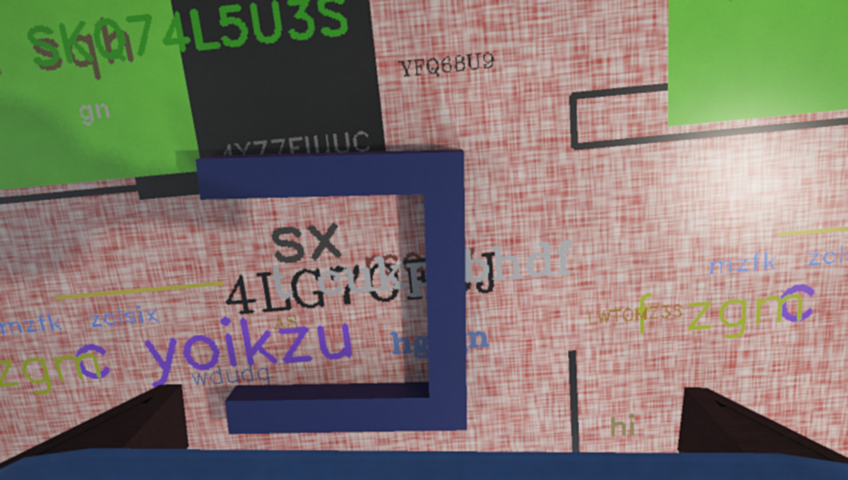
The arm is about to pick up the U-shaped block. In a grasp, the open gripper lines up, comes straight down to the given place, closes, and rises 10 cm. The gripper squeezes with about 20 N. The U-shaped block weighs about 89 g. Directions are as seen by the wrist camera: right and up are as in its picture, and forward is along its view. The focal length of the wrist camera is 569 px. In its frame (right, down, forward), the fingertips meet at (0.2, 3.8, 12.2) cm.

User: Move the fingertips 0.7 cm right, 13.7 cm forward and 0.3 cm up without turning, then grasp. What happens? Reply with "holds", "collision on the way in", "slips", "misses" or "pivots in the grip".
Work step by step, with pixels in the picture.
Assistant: Open fingertips: (326, 316) and (560, 317)
Their height above the table: 2.3 cm
Way in: clear.
Between the pads: nothing. They close 0.7 cm short of it.
Answer: misses

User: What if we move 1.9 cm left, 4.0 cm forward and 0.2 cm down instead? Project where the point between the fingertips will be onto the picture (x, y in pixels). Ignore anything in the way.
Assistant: (364, 381)

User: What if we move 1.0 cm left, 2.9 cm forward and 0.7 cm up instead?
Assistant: (391, 357)

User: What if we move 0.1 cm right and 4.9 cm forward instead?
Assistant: (432, 366)

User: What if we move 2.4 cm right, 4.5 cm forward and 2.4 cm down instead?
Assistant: (510, 452)
